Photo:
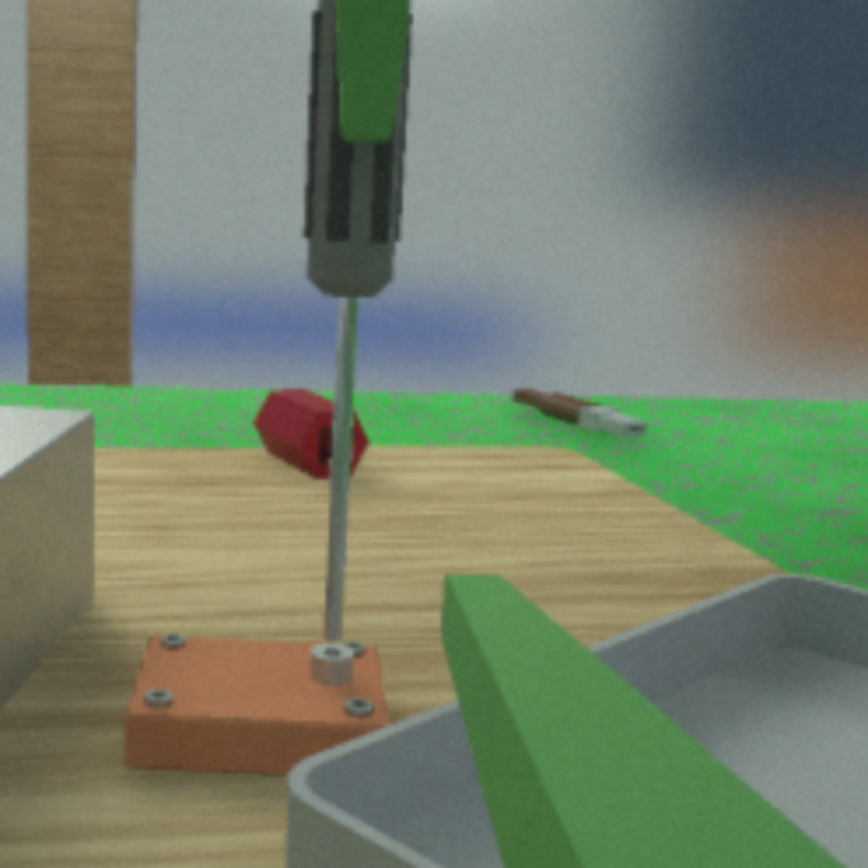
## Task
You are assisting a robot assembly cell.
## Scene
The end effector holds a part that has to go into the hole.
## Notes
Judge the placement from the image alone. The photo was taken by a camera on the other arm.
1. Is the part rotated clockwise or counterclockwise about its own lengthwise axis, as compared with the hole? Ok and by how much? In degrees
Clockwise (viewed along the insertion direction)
Can't tell exactly from this view: probably between 9.0° clockwise and 77.0° counterclockwise. A closer look or another angle would help.
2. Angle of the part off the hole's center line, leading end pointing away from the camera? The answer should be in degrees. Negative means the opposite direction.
0.0
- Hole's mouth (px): (332, 651)
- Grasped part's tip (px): (332, 639)
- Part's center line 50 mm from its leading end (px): (344, 382)
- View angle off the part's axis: 68.4°
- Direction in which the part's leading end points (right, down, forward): [-0.03, 0.98, 0.20]
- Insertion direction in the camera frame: [-0.03, 0.98, 0.20]
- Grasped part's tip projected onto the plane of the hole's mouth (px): (332, 651)
